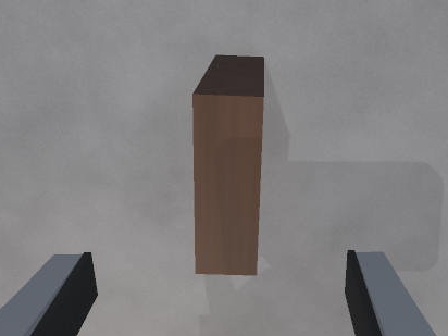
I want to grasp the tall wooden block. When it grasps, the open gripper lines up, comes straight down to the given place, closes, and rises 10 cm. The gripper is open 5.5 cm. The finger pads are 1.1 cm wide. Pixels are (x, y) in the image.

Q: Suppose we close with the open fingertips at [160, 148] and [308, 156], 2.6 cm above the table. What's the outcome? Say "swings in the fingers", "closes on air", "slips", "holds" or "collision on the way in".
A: holds
